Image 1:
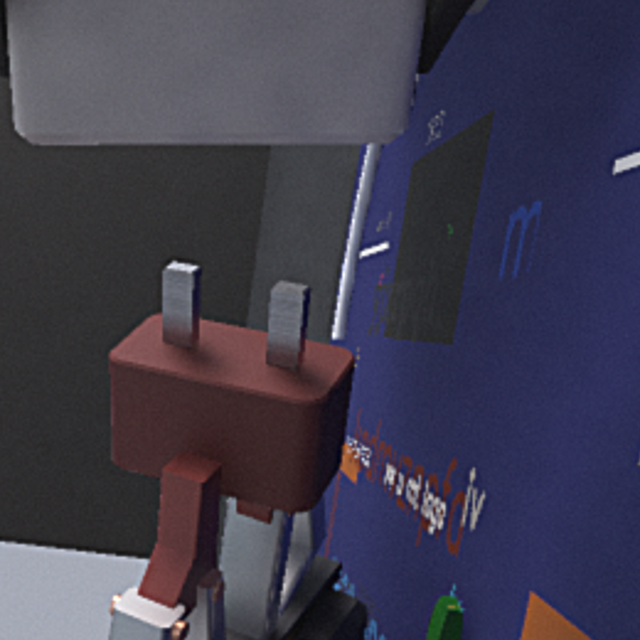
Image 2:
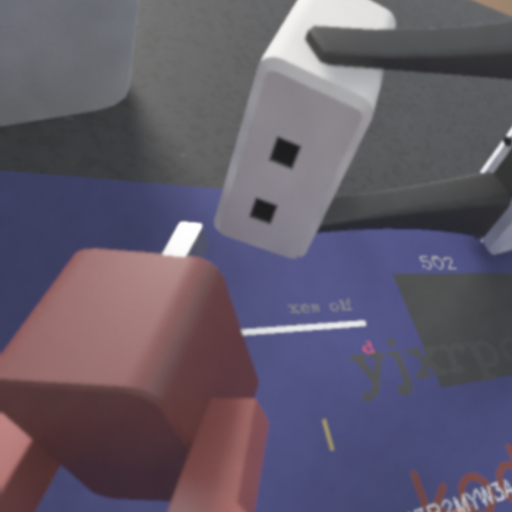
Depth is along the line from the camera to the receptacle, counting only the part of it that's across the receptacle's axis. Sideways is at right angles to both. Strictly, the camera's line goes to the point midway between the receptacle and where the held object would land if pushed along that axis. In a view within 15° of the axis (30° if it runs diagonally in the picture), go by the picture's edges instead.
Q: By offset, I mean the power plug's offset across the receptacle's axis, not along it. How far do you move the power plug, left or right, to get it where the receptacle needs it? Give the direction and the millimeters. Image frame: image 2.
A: 5 mm right
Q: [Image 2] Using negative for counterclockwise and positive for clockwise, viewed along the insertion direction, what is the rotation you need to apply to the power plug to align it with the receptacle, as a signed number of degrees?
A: +23°
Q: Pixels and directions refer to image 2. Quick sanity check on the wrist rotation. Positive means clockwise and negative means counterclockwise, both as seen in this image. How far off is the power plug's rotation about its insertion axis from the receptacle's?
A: -23°
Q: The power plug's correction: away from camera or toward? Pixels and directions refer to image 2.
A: Toward the camera.
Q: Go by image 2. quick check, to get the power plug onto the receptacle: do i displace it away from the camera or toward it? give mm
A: toward the camera, 4 mm
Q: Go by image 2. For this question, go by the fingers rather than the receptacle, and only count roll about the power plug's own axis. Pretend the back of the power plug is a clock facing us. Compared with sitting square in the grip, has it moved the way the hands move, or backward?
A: It has moved the way the hands move, 6°.
